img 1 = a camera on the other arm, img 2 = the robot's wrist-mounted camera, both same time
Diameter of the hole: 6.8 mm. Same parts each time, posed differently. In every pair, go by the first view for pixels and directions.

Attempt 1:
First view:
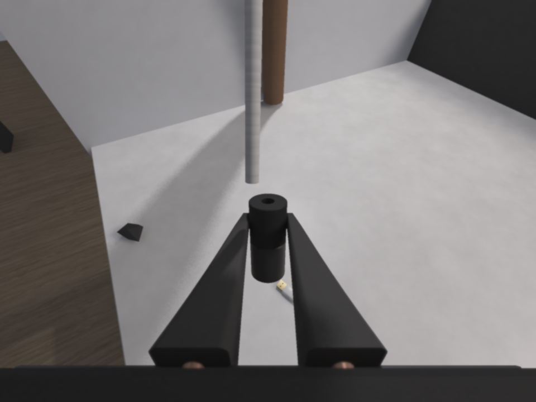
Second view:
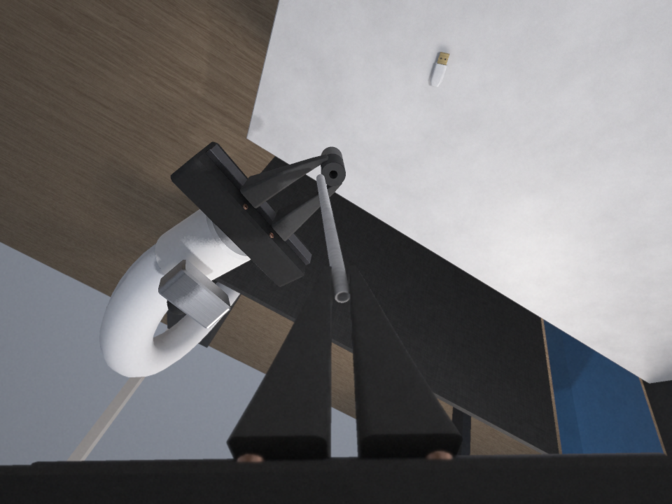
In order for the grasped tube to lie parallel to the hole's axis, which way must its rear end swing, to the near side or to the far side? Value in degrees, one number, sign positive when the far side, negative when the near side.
-3
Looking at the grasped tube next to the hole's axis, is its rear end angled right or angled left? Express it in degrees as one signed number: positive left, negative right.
-2
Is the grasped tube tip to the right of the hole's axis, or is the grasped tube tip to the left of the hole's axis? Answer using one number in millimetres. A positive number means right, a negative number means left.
-7.4

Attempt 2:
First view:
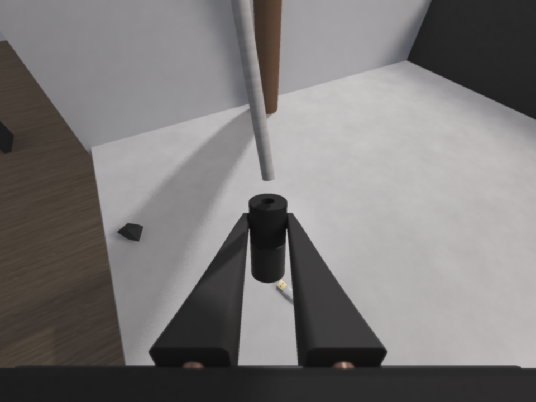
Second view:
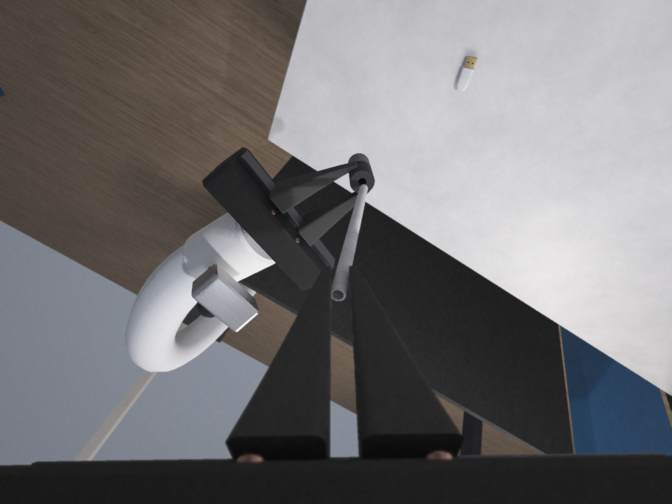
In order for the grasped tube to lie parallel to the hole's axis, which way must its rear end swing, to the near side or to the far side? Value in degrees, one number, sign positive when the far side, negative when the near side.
5
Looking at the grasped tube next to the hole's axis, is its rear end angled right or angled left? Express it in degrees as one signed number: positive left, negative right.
8
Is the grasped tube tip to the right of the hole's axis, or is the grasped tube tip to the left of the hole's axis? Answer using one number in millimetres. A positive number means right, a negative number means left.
0.3
